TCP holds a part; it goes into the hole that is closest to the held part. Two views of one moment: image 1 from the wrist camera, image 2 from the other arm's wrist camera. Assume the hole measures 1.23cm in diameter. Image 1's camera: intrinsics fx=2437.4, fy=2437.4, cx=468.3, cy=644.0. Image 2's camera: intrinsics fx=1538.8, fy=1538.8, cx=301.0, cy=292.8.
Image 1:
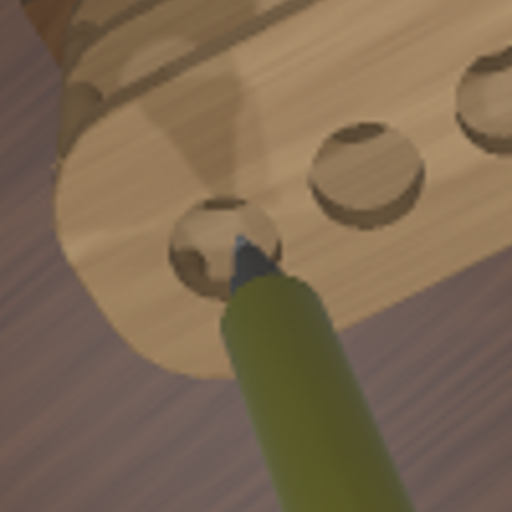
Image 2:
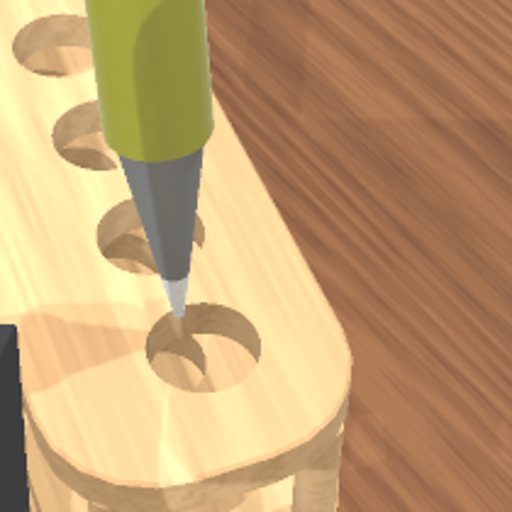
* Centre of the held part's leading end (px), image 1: (240, 238)
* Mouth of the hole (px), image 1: (225, 249)
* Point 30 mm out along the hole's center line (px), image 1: (233, 381)
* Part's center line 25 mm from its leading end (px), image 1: (275, 327)
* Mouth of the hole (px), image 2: (203, 346)
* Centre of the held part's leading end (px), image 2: (179, 314)
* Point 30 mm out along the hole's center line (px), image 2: (201, 142)
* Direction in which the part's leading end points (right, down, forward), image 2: [0.03, 0.74, 0.68]
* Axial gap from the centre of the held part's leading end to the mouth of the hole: 3.1 mm
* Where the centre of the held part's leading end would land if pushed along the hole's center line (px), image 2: (179, 332)
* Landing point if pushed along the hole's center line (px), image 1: (239, 225)
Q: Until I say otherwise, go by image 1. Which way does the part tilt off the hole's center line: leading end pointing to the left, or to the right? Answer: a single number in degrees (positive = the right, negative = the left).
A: -6.4
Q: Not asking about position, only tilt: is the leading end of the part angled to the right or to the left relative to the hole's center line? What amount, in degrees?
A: 6.4 degrees left
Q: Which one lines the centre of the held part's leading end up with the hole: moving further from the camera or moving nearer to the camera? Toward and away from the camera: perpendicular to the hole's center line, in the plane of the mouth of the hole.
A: Further
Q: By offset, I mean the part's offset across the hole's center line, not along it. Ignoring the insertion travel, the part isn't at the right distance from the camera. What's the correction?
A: Move it farther from the camera.
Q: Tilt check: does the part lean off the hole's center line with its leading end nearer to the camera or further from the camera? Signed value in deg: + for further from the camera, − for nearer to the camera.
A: 4.3
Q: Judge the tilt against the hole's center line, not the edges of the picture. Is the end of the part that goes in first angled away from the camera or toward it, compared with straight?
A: away
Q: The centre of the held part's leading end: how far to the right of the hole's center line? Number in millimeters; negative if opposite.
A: 1.7
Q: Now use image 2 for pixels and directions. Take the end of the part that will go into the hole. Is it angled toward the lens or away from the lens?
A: Toward the lens
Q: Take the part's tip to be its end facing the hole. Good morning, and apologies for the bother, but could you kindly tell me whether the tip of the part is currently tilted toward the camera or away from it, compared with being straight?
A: Toward
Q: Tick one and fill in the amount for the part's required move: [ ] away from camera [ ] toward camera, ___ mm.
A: Toward camera, 2.0 mm
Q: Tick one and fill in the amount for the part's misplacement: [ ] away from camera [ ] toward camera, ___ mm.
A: Away from camera, 2.0 mm
